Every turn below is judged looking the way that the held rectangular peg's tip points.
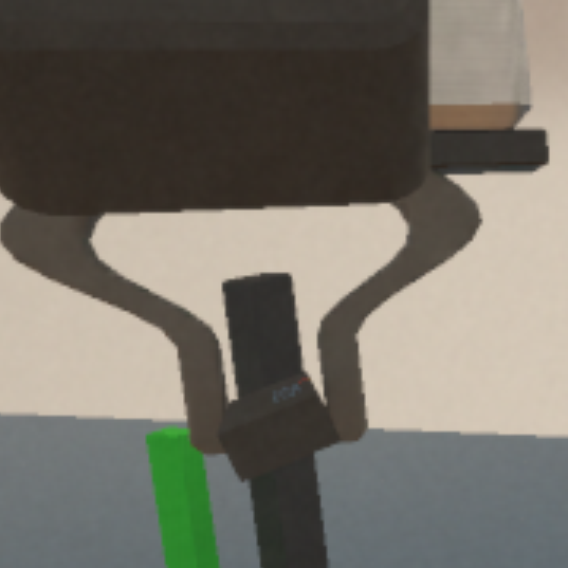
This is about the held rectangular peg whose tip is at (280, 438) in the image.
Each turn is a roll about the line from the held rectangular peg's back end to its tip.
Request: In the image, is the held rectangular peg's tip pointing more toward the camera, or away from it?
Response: Toward
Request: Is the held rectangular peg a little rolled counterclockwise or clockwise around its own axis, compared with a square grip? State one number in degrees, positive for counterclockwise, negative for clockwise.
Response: -18.1
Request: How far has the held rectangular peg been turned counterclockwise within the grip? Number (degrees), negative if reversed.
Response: -18.1
